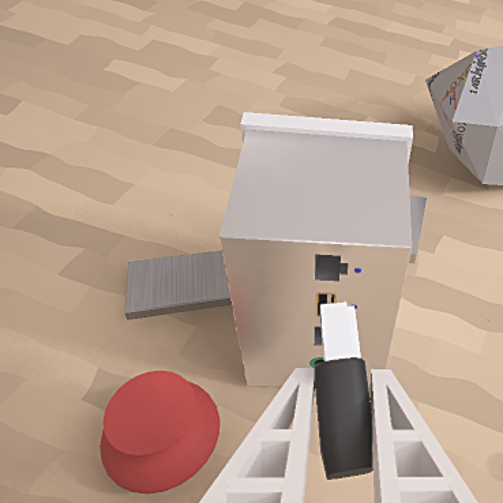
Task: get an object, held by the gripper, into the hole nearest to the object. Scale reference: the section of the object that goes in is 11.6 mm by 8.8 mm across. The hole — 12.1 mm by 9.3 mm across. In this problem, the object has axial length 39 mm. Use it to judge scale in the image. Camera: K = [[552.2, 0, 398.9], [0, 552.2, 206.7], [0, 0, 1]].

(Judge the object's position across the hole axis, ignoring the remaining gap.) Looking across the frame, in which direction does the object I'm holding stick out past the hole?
To the right.
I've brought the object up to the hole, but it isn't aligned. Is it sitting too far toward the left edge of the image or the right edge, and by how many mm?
The right edge, 2 mm
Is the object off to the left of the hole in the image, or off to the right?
It's off to the right.
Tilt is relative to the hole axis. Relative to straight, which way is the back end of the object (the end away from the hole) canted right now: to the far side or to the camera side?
Far side
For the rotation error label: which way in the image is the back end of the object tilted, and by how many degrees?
Right, 9°
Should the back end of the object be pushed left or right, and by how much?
Left, 9°
